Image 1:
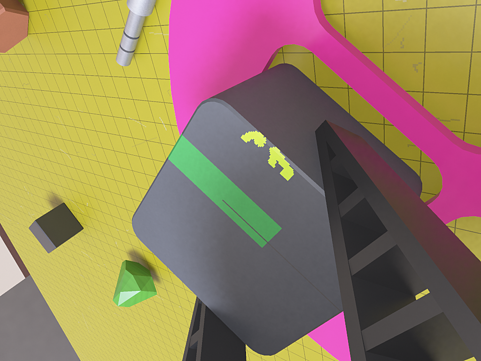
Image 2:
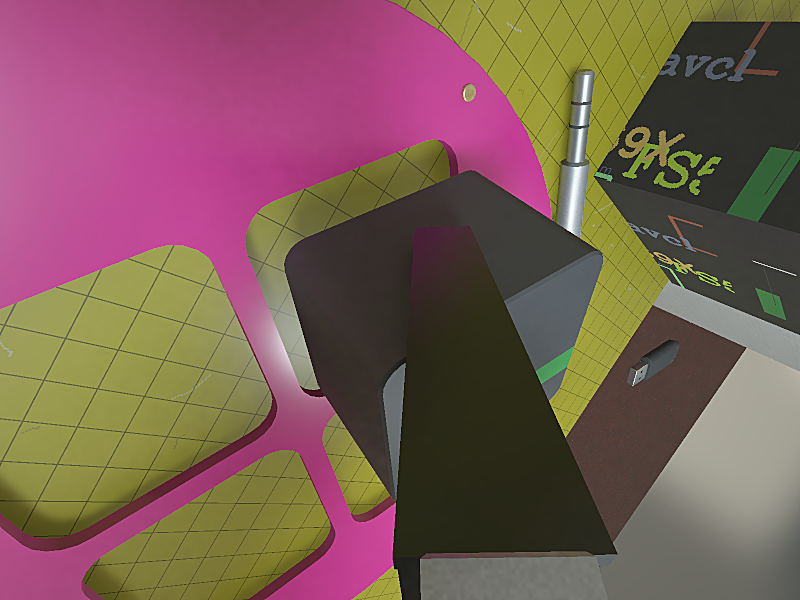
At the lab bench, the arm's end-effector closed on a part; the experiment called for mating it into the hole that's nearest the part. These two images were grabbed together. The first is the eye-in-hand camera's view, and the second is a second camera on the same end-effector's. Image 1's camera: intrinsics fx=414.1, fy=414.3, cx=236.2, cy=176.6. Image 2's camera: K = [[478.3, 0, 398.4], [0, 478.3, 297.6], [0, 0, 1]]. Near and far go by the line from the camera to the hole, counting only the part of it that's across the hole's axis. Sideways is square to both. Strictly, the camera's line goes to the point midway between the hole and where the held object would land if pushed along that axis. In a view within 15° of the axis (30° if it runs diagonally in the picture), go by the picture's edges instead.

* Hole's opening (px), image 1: [310, 166]
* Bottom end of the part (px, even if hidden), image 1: [298, 178]
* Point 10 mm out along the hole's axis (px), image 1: [296, 181]
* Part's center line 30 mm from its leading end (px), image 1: [257, 224]
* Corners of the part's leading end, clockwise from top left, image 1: [282, 56], [429, 185], [311, 277], [201, 173]
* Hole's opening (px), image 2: [378, 275]
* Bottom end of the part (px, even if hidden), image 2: [395, 287]
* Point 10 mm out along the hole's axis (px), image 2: [398, 289]
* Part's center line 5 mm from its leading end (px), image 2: [405, 298]
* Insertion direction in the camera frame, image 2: [-0.56, -0.42, 0.71]
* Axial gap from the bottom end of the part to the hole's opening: 8.4 mm
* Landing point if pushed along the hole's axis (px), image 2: [378, 275]
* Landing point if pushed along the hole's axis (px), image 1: [310, 166]

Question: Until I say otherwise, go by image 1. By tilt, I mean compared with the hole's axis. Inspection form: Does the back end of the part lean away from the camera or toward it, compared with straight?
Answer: The back end leans 11° toward the camera.

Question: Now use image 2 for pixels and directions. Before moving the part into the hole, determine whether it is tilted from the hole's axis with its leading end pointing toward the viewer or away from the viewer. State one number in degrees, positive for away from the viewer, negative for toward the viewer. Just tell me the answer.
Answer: -8

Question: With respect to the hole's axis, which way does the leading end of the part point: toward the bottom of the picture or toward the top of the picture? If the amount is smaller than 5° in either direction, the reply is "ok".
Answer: Up

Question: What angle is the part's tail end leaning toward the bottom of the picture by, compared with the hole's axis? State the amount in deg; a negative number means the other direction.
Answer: +8
